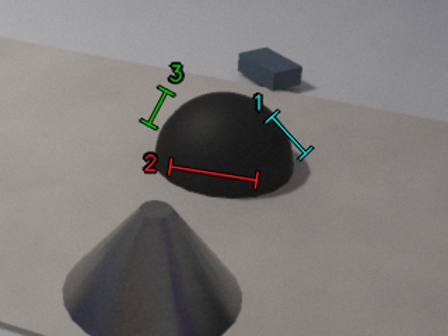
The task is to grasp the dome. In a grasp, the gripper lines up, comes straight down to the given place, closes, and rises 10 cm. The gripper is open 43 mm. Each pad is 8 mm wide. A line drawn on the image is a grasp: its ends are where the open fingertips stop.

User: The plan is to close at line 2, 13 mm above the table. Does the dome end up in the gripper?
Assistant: No.
